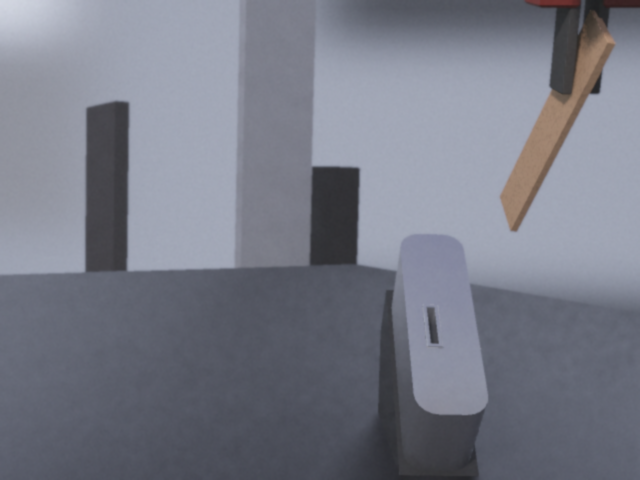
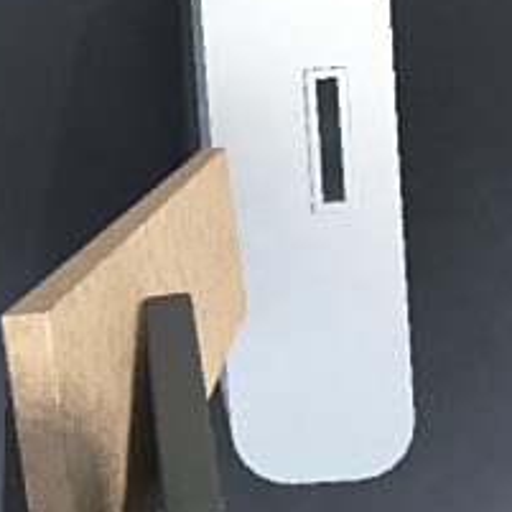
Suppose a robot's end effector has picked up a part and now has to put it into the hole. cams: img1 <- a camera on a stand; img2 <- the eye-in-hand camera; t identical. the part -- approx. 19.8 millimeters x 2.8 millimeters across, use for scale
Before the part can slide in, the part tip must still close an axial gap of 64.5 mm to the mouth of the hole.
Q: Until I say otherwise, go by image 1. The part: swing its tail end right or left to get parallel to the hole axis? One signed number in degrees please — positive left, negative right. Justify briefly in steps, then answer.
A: Tip at (507, 214)
50 mm back along its center line: (559, 113)
If it were straight, that would be at (534, 111)
The difference has a component of 24.5 px right
At about 2.88 px/mm, that's 24.5 / 2.88 = 8.5 mm
Its tail end leans asin(8.5 / 50) = 10° that way, so its tip points left
Answer: 10
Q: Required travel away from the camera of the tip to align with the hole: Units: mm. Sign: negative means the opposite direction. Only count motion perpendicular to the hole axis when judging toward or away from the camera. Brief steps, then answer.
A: Tip at (507, 214), hole at (432, 324)
Gap along the axis ≈ 64.5 mm
Pushed straight in, it lands at (480, 319)
Its miss has a component of 16.7 px away from the camera
Scale that way ≈ 1.7 px/mm
Offset = 16.7 / 1.7 = 9.8 mm
Answer: -9.8
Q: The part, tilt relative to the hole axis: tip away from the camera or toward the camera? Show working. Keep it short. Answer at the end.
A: Tip at (507, 214)
50 mm back along its center line: (559, 113)
If it were straight, that would be at (534, 111)
The difference has a component of 5.0 px away from the camera
At about 1.64 px/mm, that's 5.0 / 1.64 = 3.0 mm
Its tail end leans asin(3.0 / 50) = 3° that way, so its tip points toward the camera
Answer: toward
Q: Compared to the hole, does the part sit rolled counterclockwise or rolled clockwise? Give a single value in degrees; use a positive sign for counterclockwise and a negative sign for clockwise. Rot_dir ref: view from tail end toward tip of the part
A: 4
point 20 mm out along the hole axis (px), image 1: (438, 295)
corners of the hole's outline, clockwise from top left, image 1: (426, 306), (434, 307), (439, 343), (430, 343)
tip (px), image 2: (225, 229)
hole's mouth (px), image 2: (330, 140)
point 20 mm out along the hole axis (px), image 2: (349, 151)
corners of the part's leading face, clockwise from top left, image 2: (202, 149), (226, 146), (247, 310), (224, 312)
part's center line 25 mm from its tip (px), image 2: (196, 271)
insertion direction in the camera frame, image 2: [0.04, -0.07, 1.00]
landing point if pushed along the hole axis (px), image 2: (201, 172)
